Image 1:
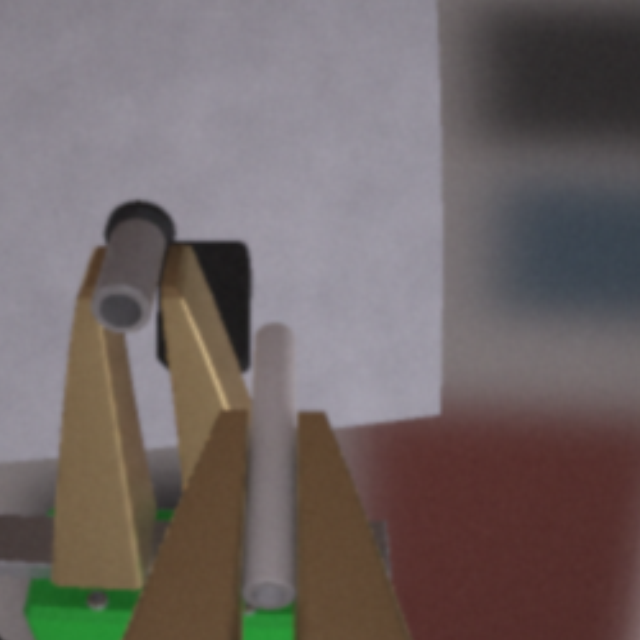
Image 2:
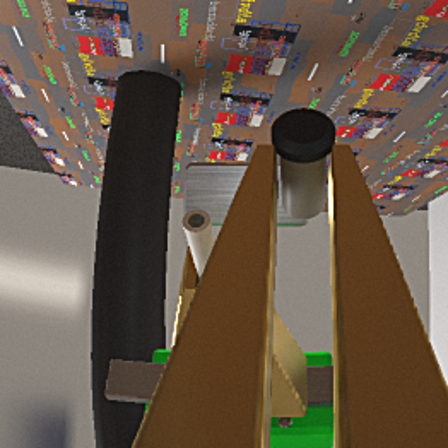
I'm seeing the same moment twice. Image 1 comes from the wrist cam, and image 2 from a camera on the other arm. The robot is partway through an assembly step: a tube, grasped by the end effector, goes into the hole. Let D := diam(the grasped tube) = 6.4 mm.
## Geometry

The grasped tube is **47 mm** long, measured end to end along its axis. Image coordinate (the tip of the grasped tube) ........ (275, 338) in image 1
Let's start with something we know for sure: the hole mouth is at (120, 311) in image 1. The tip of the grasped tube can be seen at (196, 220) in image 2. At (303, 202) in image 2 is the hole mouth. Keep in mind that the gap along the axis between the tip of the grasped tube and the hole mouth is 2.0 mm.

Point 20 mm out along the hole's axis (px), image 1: (99, 398)
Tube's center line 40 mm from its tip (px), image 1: (269, 547)
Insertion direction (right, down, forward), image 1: [0.04, -0.61, 0.79]
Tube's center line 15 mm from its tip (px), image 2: (205, 254)
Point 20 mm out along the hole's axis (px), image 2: (303, 249)
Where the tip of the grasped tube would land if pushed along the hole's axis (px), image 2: (194, 215)
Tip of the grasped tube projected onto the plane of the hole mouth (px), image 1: (275, 330)
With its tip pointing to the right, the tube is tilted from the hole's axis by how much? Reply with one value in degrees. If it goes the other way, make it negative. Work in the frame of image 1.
0
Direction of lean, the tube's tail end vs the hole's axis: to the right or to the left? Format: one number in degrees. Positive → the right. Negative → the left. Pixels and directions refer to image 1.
0
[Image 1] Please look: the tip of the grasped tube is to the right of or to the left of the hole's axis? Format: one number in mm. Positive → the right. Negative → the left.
+24.5
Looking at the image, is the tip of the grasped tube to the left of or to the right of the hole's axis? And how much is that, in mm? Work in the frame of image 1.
Right, 24.5 mm
